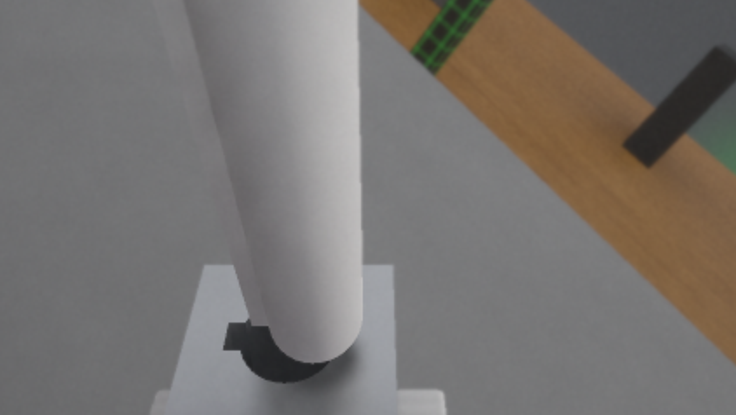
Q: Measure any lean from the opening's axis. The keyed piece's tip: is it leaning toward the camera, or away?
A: away

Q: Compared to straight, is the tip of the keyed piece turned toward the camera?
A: No

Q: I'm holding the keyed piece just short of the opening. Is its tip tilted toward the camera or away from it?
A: Away from the camera.

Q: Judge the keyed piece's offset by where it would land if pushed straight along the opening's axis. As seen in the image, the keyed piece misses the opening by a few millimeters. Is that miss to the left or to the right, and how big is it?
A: To the right, 3.0 mm

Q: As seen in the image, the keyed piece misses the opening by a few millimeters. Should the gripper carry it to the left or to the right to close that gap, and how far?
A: To the left, 3.0 mm

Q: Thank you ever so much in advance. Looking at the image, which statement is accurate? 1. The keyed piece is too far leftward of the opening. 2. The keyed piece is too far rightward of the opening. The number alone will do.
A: 2

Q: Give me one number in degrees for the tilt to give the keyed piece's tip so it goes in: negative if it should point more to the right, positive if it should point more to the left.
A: +2°
